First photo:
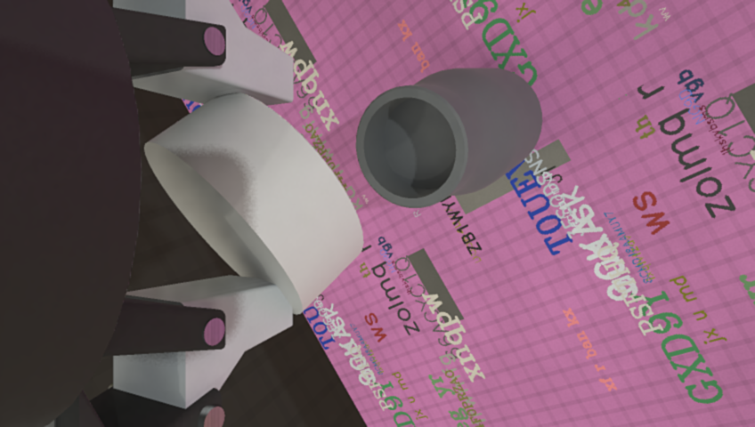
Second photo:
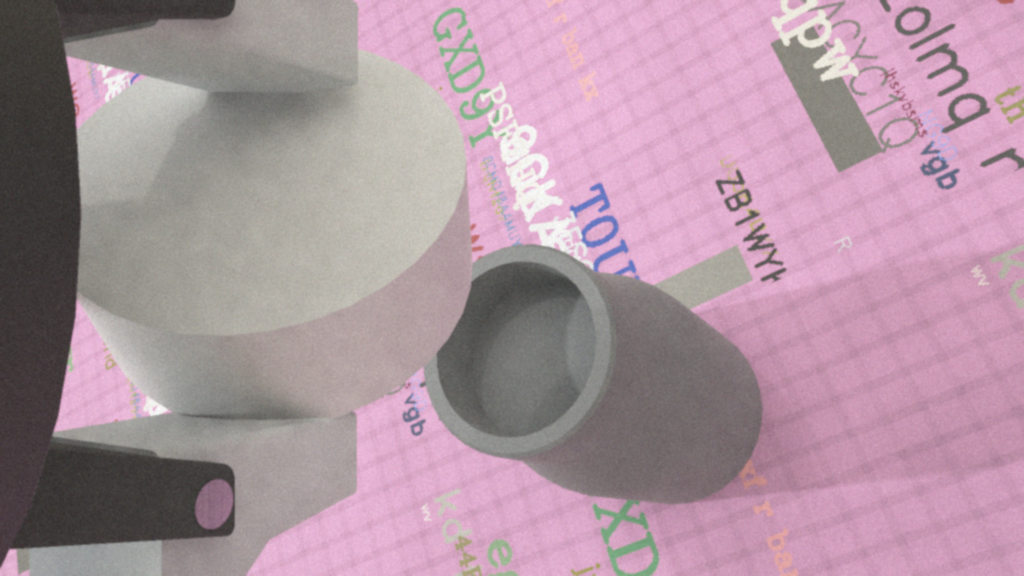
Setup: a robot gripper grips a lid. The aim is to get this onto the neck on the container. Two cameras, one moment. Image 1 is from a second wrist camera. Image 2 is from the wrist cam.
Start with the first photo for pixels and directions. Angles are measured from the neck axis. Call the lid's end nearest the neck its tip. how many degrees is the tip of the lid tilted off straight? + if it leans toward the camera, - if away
+29°
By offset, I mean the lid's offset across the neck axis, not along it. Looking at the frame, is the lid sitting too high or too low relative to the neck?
Too high
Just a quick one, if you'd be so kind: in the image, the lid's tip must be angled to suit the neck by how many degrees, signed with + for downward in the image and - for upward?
+21°
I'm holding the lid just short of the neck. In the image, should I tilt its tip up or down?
Down
